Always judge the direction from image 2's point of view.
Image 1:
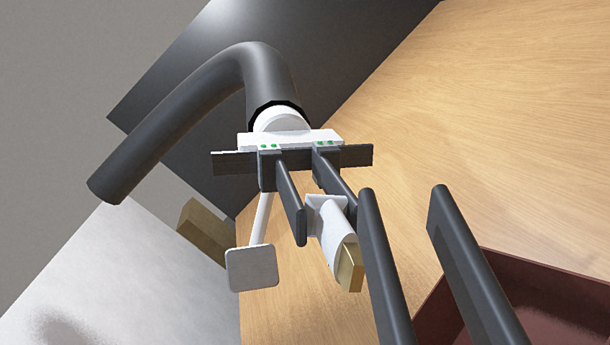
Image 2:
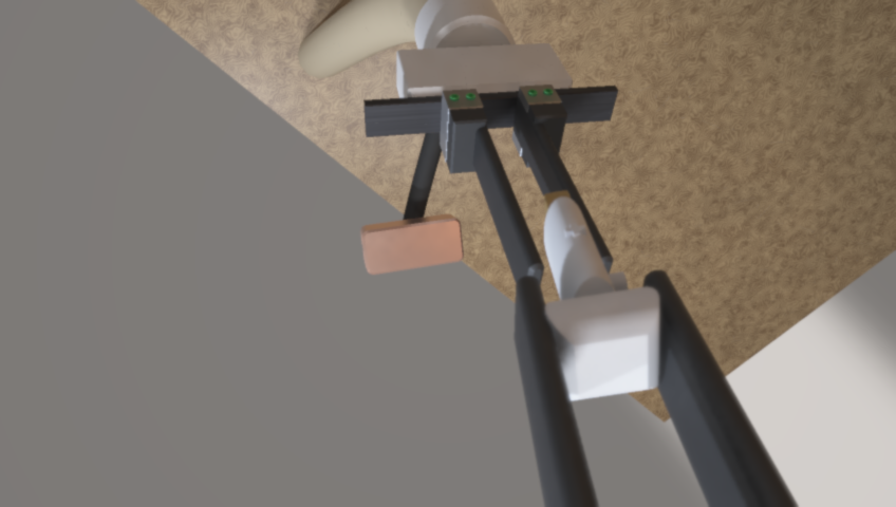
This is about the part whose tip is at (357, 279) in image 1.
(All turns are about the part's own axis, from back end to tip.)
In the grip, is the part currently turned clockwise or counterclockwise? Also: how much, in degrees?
8.0 degrees counterclockwise

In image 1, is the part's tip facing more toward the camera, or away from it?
Toward

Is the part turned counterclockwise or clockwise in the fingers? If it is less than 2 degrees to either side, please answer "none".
Counterclockwise

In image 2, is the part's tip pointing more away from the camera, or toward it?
Away
